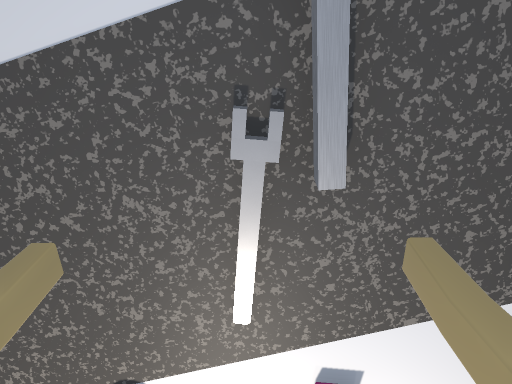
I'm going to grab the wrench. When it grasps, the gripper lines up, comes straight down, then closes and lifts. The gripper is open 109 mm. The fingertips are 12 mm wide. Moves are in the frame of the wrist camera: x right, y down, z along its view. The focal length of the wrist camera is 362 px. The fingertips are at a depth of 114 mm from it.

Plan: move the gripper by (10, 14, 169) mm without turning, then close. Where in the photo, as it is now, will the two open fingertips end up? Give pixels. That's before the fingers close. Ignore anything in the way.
(188, 236) and (327, 234)

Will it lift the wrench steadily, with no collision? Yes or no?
Yes

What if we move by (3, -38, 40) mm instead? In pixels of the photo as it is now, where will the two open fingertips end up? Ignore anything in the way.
(116, 153) and (372, 148)

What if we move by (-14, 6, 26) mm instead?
(60, 262) and (340, 258)

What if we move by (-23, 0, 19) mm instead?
(24, 249) and (319, 245)

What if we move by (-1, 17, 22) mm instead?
(88, 293) and (376, 289)

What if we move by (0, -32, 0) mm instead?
(59, 157) and (404, 151)

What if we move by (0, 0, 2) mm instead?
(62, 258) and (402, 253)

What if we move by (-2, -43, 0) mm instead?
(54, 122) and (399, 116)

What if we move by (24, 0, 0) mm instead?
(136, 259) and (481, 254)
